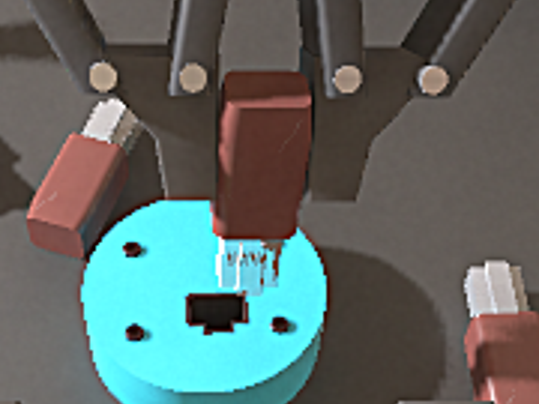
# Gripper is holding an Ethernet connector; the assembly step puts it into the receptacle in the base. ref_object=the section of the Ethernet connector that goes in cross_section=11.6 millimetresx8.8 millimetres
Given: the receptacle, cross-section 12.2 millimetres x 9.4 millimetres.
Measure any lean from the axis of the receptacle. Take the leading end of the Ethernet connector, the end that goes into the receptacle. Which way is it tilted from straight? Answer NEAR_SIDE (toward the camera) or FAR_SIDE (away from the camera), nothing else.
NEAR_SIDE
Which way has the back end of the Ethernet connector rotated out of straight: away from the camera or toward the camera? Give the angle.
Away from the camera, 11°
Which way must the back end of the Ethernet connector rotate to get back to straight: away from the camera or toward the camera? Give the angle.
Toward the camera, 11°
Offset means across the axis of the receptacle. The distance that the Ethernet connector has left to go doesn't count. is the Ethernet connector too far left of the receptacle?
no
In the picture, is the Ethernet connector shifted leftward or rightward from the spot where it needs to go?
It's shifted rightward.
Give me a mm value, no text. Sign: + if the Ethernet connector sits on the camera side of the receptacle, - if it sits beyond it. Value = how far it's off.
4
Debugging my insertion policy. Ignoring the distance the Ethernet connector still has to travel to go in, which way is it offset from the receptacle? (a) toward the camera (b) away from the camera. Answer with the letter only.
a
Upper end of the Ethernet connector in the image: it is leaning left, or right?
right
